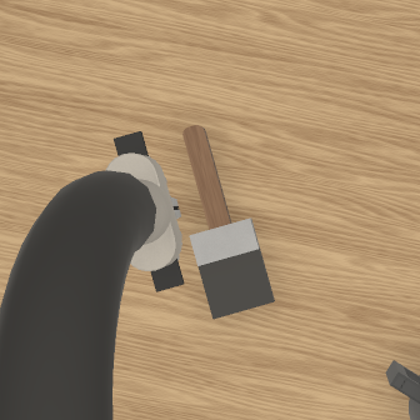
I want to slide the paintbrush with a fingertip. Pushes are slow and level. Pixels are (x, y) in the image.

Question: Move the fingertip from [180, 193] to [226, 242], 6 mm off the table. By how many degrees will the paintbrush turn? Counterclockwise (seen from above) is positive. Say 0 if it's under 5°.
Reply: 0
